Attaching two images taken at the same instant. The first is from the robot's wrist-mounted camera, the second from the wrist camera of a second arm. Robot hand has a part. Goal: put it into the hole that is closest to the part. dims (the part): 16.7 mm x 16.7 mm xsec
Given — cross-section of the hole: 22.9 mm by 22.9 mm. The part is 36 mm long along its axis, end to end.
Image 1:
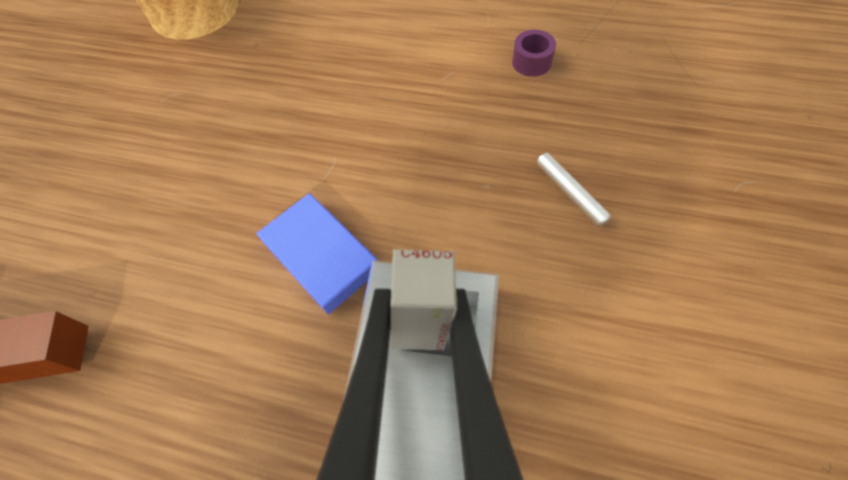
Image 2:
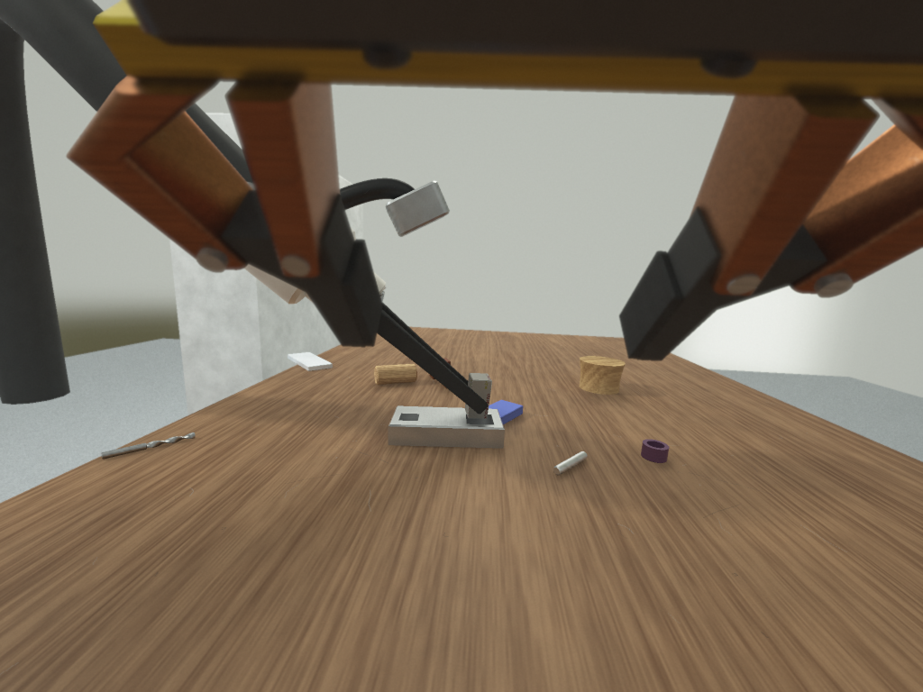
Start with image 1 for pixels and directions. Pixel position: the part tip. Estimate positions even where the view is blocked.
(417, 325)

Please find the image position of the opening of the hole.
(441, 320)

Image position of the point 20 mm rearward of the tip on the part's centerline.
(420, 300)

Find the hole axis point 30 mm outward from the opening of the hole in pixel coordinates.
(438, 285)

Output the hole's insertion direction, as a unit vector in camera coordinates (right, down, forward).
[0.06, 0.46, 0.88]

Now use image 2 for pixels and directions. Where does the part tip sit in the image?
(475, 414)

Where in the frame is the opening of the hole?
(479, 419)

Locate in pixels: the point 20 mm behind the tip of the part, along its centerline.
(478, 393)

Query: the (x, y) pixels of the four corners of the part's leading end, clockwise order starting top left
(465, 409), (482, 410), (486, 418), (468, 418)

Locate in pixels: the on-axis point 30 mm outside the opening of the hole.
(481, 385)

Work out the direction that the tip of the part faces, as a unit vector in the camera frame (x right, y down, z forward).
[-0.11, 0.95, 0.29]

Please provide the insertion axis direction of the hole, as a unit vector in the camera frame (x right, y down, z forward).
[-0.04, 0.98, 0.19]

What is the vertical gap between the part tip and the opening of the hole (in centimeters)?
0.14

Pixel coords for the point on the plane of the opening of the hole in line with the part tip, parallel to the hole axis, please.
(475, 415)

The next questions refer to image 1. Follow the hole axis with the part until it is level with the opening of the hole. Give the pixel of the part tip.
(417, 326)

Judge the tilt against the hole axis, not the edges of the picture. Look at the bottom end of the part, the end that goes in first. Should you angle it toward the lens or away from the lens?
away

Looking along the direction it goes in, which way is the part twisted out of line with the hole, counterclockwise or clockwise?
It's twisted 8° counterclockwise out of line.

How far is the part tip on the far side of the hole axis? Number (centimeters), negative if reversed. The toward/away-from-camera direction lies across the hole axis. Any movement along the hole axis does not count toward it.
-0.09

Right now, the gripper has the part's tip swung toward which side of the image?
Left

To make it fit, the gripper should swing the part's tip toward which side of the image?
Right
